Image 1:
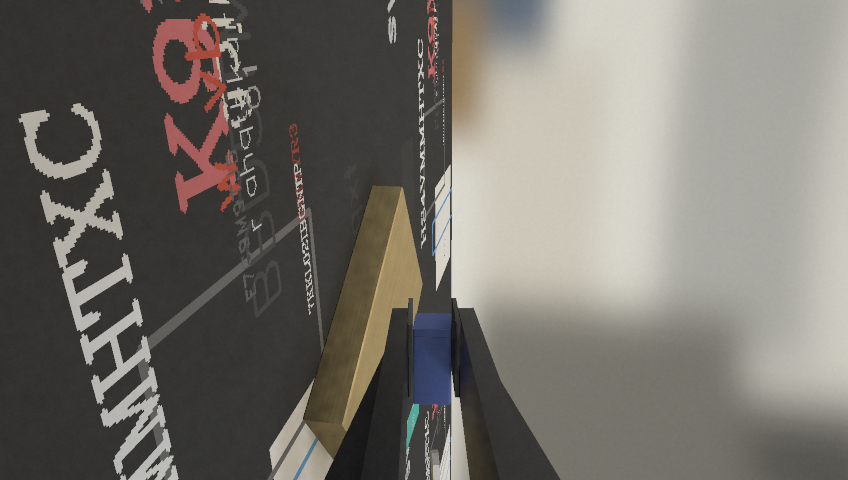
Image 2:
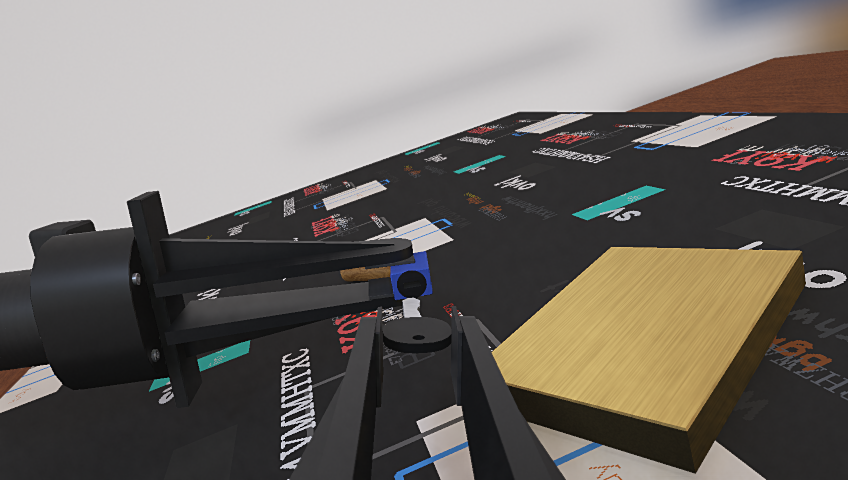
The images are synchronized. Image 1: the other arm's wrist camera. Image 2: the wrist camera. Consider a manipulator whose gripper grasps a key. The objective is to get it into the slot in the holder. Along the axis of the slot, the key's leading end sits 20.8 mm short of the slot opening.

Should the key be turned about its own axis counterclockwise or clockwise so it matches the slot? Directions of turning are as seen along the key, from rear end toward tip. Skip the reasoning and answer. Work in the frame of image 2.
counterclockwise

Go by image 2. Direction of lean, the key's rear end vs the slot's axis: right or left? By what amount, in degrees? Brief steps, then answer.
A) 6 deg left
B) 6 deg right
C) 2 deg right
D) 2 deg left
Tip at (410, 300)
30 mm back along its center line: (416, 330)
If it were straight, that would be at (412, 333)
The difference has a component of 3.7 px right
At about 2.97 px/mm, that's 3.7 / 2.97 = 1.2 mm
Its rear end leans asin(1.2 / 30) = 2° that way, so its tip points left
=> C

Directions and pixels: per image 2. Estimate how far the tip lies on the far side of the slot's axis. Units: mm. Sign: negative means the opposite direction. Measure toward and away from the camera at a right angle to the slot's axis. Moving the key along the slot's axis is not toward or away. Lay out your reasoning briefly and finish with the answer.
Image 2: tip at (410, 300), slot at (411, 284)
Image 1: tip at (434, 451), slot at (432, 393)
Let g be the gap along the axis, d the offset away from image 2's camera, and s the offset to the right in image 2
s ≈ -0.8 mm
In image 2 it looks 6.2 mm out along the axis: 0.34 g + 0.94 d = 6.2
In image 1 it looks 19.0 mm out along the axis: 0.9 g + 0.03 d - 0.43 s = 19.0
Solving: g = 20.8 mm, d = -0.9 mm
=> -0.9

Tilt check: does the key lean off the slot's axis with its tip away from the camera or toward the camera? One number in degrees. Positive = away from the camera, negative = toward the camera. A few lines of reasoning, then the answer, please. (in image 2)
If it were straight, the key would be seen about 21° from end-on
It's seen about 20° from end-on
Its rear end leans 21 - 20 = 1° toward the camera, so its tip points away from the camera
=> 1
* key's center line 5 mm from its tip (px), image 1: (435, 464)
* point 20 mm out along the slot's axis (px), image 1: (431, 448)
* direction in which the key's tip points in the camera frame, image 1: [-0.03, -0.97, -0.22]
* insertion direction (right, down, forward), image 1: [0.00, -0.98, -0.18]
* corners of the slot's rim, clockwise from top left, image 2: (403, 283), (419, 280), (420, 285), (404, 288)
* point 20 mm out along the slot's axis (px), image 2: (413, 301)
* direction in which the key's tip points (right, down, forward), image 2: [-0.08, -0.23, 0.97]
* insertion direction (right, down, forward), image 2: [-0.04, -0.26, 0.96]
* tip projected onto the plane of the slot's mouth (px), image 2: (409, 282)
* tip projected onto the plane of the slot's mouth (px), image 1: (435, 394)
